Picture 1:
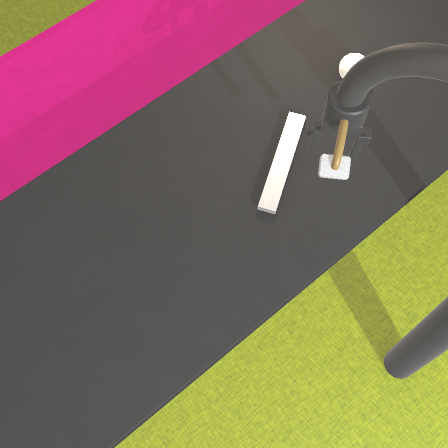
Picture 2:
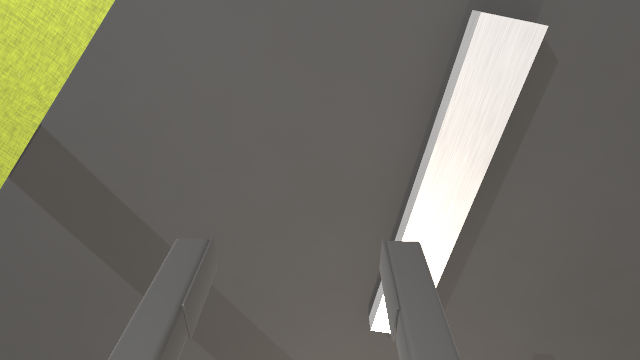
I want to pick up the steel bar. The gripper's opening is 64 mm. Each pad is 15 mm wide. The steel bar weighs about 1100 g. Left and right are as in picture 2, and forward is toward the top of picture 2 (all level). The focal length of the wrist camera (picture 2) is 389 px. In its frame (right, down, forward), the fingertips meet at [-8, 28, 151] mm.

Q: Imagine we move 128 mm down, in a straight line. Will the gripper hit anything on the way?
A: Yes.
